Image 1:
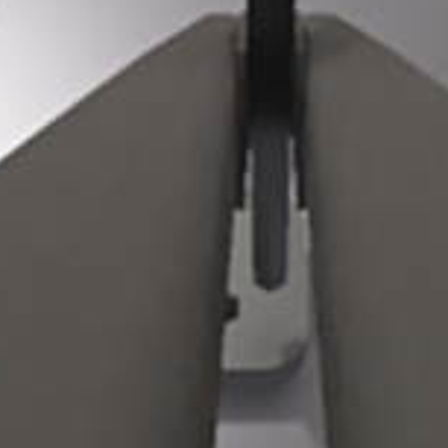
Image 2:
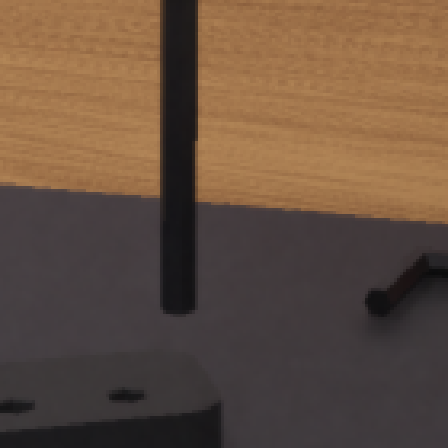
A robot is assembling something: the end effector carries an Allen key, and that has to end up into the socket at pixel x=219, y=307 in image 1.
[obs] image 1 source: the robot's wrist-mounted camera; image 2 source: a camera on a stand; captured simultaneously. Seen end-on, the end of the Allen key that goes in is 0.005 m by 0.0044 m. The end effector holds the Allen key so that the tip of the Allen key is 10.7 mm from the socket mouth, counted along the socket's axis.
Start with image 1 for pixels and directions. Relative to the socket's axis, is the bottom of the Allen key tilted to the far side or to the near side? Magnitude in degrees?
3 degrees to the far side

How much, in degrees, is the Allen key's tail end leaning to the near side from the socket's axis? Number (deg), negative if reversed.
3

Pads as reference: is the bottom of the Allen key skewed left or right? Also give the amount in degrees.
0 degrees

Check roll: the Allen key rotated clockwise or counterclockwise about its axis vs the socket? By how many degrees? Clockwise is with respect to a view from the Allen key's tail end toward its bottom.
0 degrees

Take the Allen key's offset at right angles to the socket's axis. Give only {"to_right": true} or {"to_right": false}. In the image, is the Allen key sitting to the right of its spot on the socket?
{"to_right": true}
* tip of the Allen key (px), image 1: (270, 275)
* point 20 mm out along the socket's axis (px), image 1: (215, 241)
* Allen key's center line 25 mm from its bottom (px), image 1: (270, 194)
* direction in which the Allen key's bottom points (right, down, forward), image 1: [0.00, 0.47, 0.88]
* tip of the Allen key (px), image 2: (178, 309)
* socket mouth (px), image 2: (127, 394)
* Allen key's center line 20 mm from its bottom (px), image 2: (178, 159)
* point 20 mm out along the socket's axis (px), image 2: (126, 242)
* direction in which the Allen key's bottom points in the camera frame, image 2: [-0.01, 0.99, 0.13]
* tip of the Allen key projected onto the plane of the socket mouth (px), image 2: (179, 390)
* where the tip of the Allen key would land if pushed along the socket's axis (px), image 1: (270, 309)
